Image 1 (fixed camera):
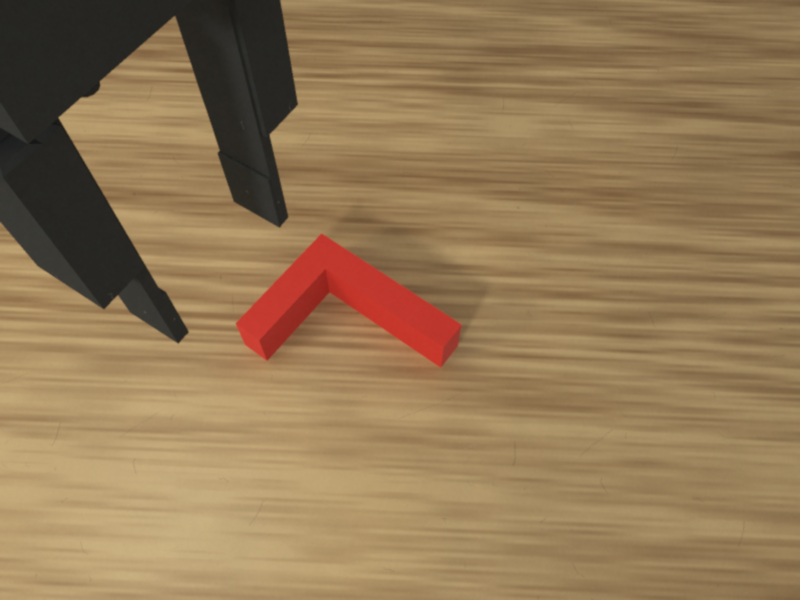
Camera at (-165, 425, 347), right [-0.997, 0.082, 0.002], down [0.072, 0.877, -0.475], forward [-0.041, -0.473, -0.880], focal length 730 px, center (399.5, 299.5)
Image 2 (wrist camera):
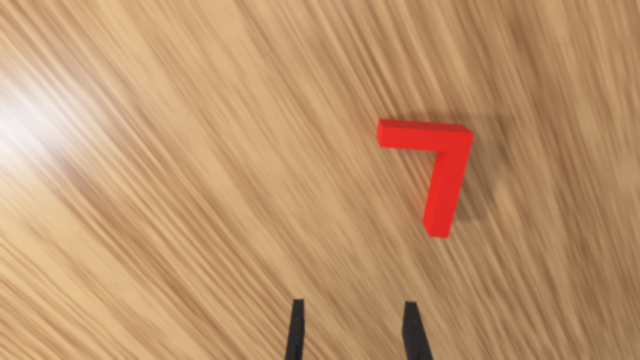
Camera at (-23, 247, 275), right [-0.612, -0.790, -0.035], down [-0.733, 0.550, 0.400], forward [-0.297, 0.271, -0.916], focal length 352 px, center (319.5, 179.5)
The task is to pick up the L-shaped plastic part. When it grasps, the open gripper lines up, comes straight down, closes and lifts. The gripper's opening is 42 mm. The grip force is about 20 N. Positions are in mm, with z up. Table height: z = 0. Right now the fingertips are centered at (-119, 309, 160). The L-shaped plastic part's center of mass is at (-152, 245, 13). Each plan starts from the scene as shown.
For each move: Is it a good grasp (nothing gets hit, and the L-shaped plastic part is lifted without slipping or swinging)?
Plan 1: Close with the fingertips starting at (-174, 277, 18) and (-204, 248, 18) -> Yes.
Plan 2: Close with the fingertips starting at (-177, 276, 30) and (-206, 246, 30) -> No.
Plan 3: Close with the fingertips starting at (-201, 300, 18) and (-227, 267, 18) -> No.
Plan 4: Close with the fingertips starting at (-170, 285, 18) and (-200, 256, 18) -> Yes.
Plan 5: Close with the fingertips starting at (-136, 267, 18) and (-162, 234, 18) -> No.
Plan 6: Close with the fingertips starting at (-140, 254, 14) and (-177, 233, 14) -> Yes.
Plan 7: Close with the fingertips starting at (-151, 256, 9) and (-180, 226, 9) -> Yes.
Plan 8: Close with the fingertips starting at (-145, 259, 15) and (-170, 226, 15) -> Yes.
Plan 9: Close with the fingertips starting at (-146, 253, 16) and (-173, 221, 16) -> Yes.
